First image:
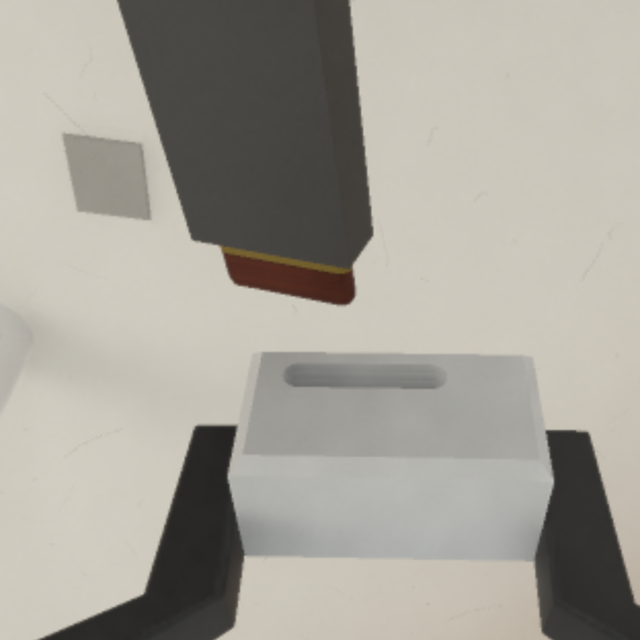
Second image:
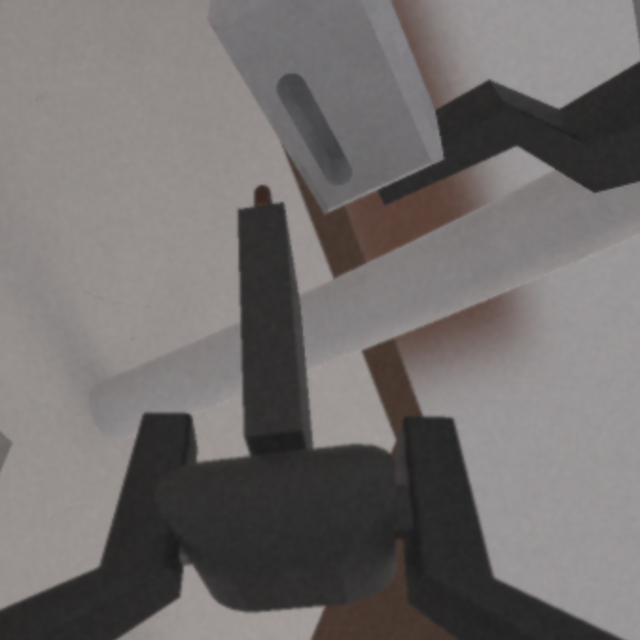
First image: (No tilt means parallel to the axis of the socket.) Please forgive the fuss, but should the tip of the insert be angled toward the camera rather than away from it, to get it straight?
Yes

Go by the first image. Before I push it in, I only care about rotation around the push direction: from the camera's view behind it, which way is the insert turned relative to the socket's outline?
Clockwise

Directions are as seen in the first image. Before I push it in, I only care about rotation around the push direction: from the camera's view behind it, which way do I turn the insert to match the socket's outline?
Counterclockwise

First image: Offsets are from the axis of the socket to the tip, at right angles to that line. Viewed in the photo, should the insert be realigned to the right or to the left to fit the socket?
Right

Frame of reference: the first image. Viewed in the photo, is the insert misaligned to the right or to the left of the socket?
Left

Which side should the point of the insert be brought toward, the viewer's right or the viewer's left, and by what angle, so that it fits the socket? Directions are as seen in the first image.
The viewer's left, 5°

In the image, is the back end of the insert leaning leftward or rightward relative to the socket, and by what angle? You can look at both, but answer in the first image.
Leftward, 5°

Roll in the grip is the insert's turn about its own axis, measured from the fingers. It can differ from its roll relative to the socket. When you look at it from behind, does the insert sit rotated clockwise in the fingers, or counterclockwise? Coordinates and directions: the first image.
counterclockwise

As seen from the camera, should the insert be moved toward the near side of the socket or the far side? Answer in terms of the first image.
near

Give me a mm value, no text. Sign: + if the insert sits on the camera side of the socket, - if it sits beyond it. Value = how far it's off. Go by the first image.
-14.6

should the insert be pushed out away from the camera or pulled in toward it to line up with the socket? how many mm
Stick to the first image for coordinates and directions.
pulled in toward the camera, 14.6 mm
